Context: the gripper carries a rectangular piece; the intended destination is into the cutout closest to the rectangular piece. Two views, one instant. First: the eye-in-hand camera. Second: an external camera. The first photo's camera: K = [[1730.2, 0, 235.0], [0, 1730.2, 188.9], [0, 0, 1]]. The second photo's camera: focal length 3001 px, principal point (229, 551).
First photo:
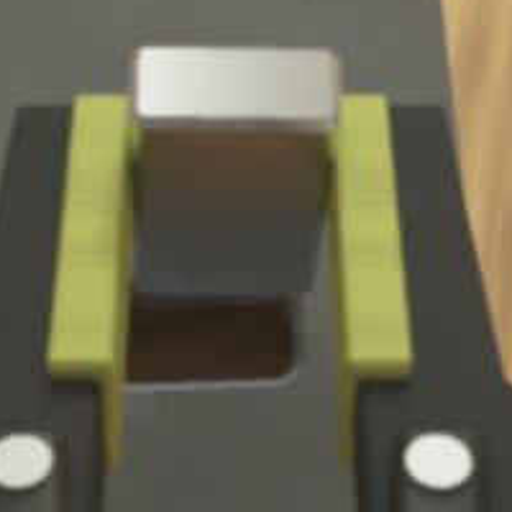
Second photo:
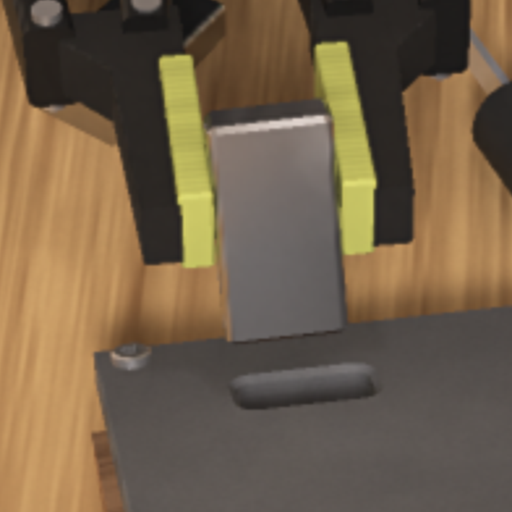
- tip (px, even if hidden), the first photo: (224, 260)
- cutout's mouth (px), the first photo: (198, 331)
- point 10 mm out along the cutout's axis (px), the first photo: (197, 293)
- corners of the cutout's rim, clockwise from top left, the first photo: (101, 288), (292, 281), (298, 376), (102, 383)
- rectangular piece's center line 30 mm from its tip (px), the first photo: (234, 104)
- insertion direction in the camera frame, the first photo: [-0.01, 0.46, 0.89]
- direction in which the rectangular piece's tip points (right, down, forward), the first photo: [-0.03, 0.48, 0.87]
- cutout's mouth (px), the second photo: (305, 386)
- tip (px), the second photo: (285, 328)
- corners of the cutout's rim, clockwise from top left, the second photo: (232, 379), (367, 364), (379, 393), (242, 408)
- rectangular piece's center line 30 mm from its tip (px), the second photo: (269, 136)
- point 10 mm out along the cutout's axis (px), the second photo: (302, 324)
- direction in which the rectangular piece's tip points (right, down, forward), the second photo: [0.09, 0.87, 0.49]
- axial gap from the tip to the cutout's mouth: 11 mm
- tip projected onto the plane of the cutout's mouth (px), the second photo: (289, 396)
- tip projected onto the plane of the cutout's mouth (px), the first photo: (224, 304)
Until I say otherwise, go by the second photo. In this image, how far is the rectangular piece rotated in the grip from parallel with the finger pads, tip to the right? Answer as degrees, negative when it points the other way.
2
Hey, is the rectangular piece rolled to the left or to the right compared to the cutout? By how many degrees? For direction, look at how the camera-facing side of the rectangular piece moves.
left, 2°
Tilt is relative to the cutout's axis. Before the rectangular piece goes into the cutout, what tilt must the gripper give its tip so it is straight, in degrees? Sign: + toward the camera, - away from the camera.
+2°
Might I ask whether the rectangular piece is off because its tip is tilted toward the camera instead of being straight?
No
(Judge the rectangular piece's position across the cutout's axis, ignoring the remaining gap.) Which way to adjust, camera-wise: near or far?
Far.
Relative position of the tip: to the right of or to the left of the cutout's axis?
left
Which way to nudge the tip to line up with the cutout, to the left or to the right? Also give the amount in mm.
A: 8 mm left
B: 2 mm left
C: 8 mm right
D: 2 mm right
D
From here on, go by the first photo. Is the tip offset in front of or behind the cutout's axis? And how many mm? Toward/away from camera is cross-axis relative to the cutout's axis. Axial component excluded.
behind, 3 mm
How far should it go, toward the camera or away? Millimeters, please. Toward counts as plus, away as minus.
+3 mm
